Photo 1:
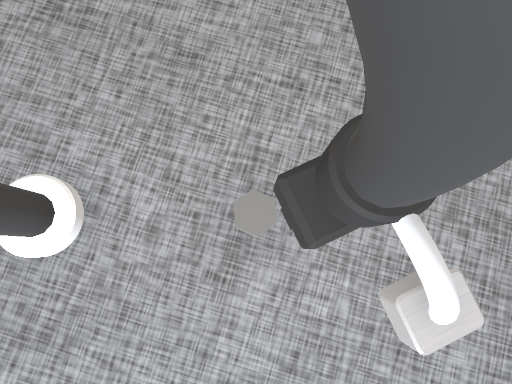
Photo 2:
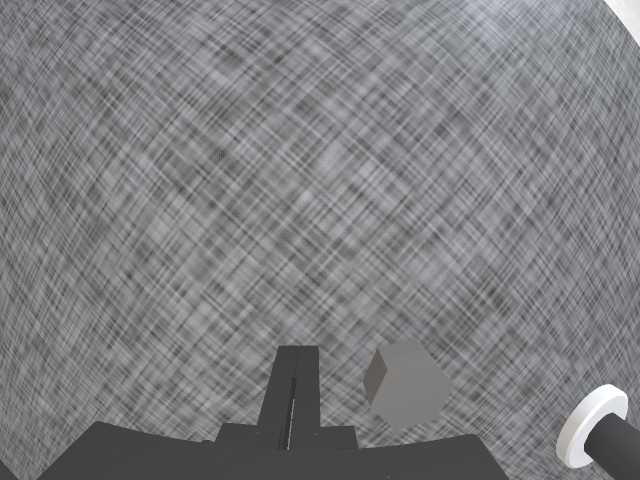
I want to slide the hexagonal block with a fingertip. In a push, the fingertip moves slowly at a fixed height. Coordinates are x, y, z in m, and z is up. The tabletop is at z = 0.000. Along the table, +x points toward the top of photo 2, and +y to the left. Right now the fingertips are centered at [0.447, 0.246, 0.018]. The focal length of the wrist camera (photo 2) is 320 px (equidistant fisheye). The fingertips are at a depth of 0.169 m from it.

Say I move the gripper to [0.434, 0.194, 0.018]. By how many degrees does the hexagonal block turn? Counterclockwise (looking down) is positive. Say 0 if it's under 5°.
-10

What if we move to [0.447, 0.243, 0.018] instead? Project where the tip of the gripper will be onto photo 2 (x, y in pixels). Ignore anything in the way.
[302, 355]

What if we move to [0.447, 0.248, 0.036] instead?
[293, 370]

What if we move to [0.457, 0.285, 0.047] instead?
[212, 357]
